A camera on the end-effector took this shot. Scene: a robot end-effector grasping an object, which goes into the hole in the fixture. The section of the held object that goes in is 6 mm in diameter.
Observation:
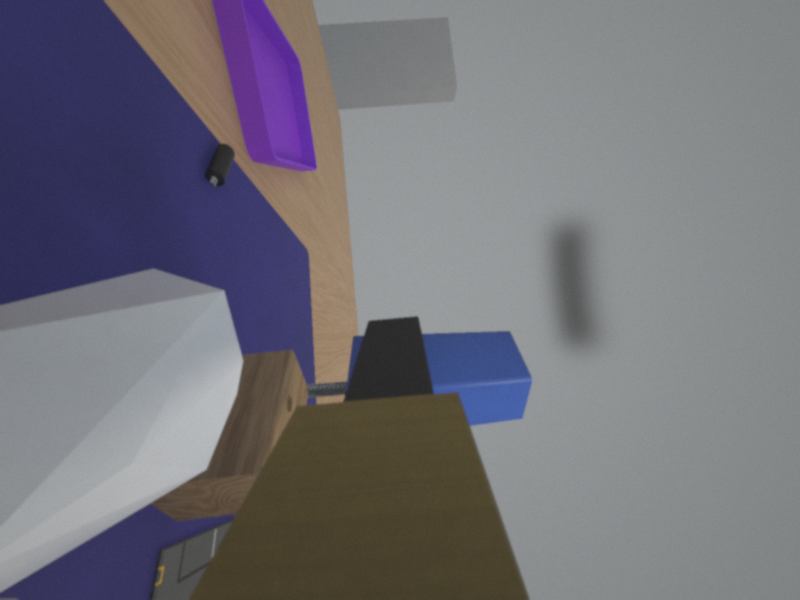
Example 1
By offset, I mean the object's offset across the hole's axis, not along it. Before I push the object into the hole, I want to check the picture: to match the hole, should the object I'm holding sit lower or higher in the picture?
lower
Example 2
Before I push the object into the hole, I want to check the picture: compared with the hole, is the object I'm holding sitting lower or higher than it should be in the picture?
higher
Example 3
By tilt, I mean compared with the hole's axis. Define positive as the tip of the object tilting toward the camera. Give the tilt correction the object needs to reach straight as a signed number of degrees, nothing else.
4
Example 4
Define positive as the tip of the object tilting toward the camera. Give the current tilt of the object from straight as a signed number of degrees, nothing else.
-4
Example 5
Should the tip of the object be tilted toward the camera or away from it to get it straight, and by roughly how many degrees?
Toward the camera, 4°
